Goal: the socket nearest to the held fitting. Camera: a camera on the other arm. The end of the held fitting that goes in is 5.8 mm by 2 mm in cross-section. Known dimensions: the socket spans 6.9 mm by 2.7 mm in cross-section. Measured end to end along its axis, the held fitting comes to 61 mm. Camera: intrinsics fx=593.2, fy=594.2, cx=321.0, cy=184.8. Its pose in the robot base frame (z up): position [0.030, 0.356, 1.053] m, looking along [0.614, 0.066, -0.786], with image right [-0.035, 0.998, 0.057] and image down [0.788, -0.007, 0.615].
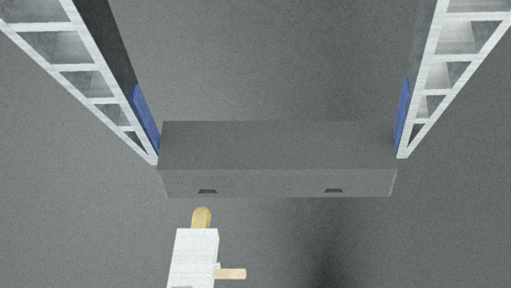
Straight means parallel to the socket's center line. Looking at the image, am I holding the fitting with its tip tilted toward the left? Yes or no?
No
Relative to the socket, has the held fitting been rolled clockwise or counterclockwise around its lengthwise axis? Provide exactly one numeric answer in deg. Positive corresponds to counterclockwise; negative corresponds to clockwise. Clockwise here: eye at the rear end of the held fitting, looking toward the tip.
1.9
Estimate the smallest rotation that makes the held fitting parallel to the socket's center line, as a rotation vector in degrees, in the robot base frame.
[-2, 7, 1]
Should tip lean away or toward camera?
toward
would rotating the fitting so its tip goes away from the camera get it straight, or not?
no
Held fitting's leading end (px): [202, 208]
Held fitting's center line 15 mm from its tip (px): [196, 247]
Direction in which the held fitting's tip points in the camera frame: [-0.01, -0.77, 0.64]
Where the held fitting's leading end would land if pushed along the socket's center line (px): [203, 191]
